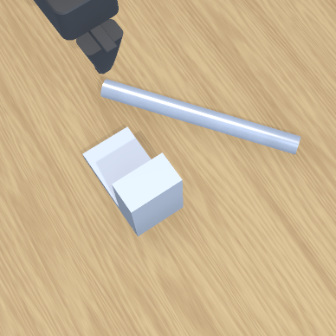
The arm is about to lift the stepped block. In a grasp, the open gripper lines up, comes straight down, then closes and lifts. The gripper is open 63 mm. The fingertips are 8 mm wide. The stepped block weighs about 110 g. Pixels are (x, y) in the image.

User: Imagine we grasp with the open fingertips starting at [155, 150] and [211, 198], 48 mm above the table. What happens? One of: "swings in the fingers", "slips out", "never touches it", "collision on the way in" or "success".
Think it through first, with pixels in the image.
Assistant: Way in: clear.
The fingers overlap it by 18 mm from their tips.
They meet a corner or a slope.
That's too steep for friction to hold.
Answer: slips out
